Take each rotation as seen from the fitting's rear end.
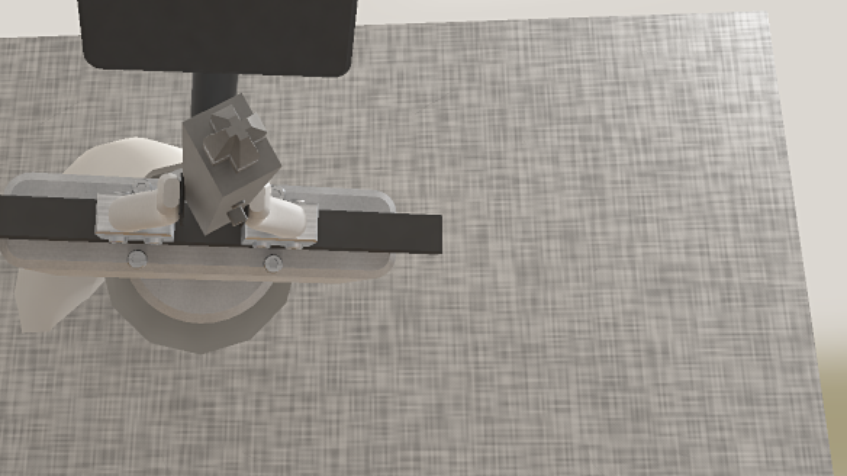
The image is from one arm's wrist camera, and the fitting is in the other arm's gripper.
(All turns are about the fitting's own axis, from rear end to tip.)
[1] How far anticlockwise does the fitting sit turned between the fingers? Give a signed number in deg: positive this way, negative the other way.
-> -31
